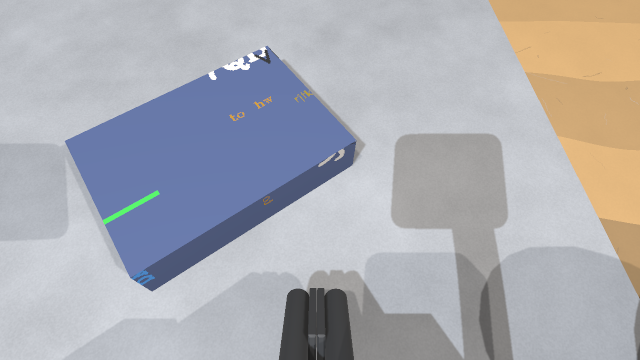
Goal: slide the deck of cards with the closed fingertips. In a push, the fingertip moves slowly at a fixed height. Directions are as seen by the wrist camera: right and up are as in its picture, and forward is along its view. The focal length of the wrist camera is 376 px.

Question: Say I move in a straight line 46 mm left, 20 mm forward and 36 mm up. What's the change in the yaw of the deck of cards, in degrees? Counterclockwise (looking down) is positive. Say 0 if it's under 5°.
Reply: -22
